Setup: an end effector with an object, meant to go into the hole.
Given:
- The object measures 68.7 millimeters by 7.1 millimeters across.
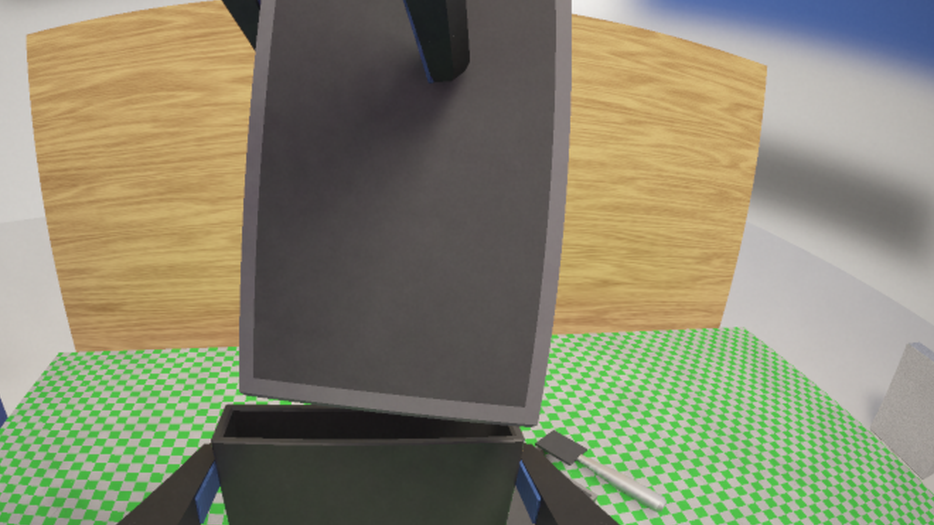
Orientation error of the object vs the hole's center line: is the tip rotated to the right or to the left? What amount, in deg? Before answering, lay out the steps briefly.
Tip at (385, 409)
50 mm back along its center line: (402, 185)
If it were straight, that would be at (389, 187)
The difference has a component of 14.8 px to the right
At about 4.94 px/mm, that's 14.8 / 4.94 = 3.0 mm
Its back end leans asin(3.0 / 50) = 3° that way, so its tip points to the left
Answer: left, 3°
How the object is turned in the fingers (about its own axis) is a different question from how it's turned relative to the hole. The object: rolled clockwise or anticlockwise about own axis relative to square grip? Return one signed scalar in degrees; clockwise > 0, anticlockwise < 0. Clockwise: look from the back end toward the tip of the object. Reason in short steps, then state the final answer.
Across its tip, its midline runs from (248, 392) to (529, 423)
Square in the fingers, that would run from (288, 375) to (518, 452)
So it's rolled about 31° anticlockwise
Answer: -31
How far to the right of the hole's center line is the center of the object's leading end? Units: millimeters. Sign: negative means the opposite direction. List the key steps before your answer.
Tip at (385, 409), hole at (367, 422)
Gap along the axis ≈ 12.0 mm
Pushed straight in, it lands at (385, 451)
Its miss has a component of 17.4 px to the right
Scale that way ≈ 3.99 px/mm
Offset = 17.4 / 3.99 = 4.4 mm
Answer: 4.4
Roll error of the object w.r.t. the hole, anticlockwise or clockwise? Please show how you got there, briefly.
Across its tip, its midline runs from (248, 392) to (529, 423)
Matched to the hole, that would run from (242, 400) to (524, 415)
So it's rolled about 10° clockwise
Answer: clockwise
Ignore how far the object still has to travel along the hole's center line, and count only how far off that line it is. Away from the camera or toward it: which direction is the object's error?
Toward the camera.
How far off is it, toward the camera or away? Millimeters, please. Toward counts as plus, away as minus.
+12.1 mm
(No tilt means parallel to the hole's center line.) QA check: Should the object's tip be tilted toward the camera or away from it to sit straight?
The tip should be tilted 12° away from the camera.
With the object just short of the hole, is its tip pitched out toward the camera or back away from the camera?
Out toward the camera
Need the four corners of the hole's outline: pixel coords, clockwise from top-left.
(232, 408), (502, 407), (513, 434), (222, 435)
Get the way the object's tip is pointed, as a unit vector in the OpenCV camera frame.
[-0.07, 0.97, 0.21]
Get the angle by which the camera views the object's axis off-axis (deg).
70°
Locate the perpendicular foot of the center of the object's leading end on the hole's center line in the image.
(368, 383)
